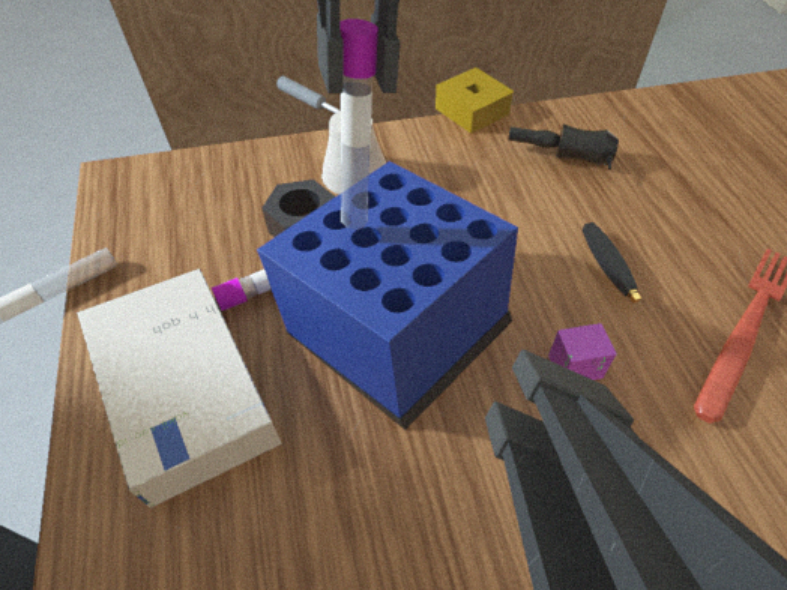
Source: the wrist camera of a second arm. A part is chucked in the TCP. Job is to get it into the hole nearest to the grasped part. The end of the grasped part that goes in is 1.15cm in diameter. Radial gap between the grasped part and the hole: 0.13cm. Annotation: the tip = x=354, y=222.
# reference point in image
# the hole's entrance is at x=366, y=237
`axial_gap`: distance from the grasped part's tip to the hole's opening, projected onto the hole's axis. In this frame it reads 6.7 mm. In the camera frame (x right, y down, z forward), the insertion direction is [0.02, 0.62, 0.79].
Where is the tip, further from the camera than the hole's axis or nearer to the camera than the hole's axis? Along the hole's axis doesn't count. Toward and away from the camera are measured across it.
further
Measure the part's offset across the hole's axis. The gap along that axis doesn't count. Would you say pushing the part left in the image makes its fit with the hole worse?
Yes
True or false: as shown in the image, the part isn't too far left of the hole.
False
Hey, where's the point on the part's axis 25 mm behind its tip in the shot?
x=355, y=174
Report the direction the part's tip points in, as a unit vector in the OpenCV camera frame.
[-0.13, 0.64, 0.75]
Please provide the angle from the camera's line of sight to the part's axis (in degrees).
52
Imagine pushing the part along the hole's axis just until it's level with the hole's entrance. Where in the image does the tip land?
x=356, y=233
